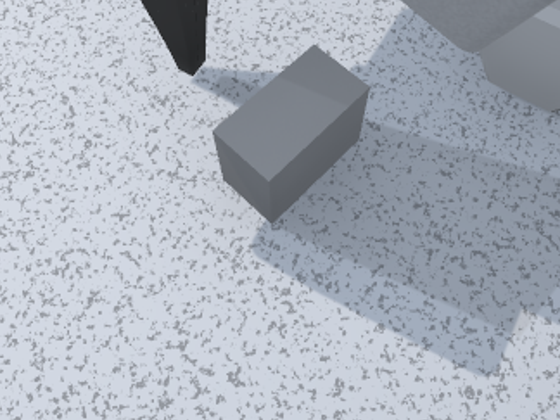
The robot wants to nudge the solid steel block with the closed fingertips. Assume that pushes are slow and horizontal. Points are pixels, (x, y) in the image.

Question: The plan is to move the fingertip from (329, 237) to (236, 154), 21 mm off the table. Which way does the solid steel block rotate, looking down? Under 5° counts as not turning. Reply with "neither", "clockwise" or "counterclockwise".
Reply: clockwise
